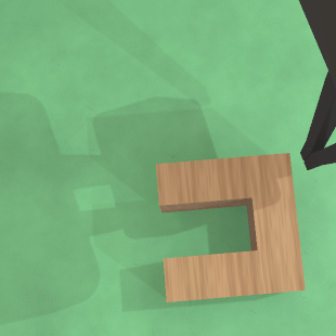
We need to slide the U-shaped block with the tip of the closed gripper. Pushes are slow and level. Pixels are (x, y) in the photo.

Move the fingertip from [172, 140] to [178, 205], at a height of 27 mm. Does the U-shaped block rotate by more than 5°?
Yes.

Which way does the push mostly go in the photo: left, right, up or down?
down
